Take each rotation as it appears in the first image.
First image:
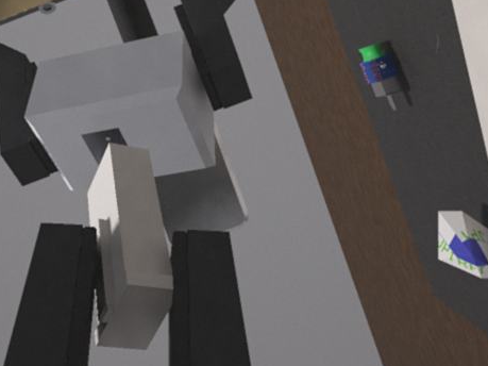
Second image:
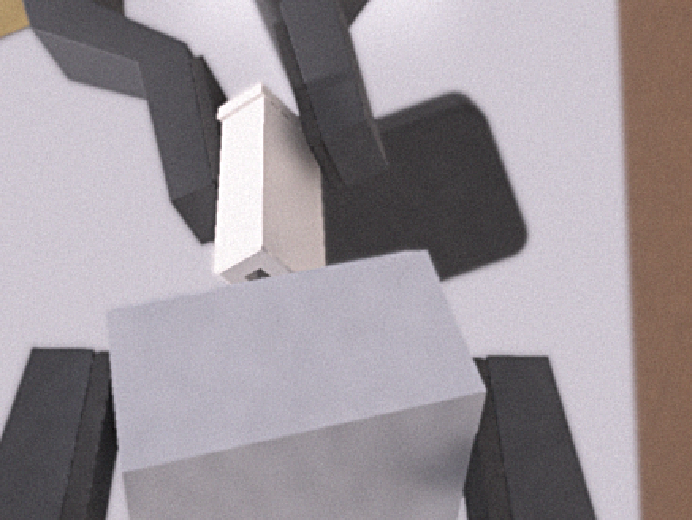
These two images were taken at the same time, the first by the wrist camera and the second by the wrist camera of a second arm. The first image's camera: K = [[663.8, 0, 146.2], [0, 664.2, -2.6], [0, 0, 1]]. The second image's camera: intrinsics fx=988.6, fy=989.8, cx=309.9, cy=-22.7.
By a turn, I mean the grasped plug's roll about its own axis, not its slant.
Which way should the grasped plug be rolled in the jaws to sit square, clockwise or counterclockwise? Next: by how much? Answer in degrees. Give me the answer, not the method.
18° counterclockwise
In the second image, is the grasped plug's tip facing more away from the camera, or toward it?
Toward
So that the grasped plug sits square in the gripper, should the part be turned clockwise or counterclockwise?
Counterclockwise
